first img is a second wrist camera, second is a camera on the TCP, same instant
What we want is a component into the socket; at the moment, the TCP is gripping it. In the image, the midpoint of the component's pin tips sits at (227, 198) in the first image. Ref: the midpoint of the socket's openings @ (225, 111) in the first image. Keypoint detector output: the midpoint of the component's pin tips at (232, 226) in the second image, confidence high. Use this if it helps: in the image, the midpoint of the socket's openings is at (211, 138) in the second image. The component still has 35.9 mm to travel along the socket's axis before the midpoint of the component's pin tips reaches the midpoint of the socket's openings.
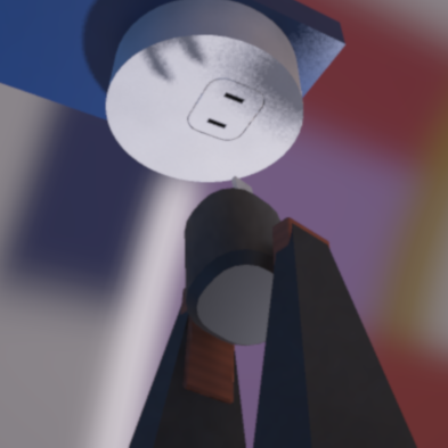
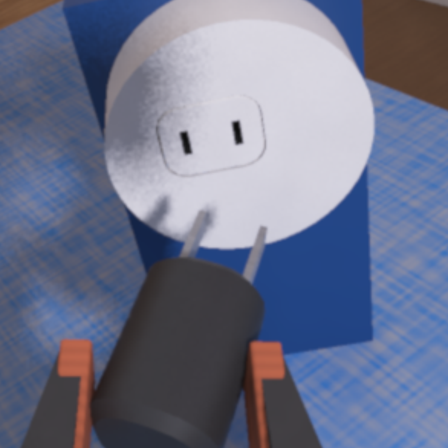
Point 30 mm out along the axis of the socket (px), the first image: (225, 178)
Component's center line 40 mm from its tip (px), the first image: (242, 278)
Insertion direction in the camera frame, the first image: [-0.02, -0.75, 0.66]
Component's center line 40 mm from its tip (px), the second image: (167, 398)
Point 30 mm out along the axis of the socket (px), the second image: (223, 215)
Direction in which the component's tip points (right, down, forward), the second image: [0.34, -0.75, 0.56]
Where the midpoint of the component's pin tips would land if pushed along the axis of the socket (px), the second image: (216, 132)
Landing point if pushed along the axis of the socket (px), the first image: (226, 115)
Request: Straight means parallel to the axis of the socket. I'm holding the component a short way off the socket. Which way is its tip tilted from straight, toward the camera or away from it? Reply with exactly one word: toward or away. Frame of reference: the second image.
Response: toward
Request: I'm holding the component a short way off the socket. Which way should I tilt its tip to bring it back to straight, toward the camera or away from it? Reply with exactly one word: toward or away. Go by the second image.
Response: away
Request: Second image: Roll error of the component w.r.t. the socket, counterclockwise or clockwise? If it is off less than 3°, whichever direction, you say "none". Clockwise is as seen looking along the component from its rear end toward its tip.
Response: Clockwise
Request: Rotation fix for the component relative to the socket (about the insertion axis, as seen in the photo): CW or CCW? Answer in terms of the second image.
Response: CCW
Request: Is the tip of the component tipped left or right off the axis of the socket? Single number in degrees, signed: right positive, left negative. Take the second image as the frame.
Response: 23
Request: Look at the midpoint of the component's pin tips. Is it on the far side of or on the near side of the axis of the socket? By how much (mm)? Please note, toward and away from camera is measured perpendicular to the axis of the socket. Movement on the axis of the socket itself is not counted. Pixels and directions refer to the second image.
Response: Near side, 1.4 mm
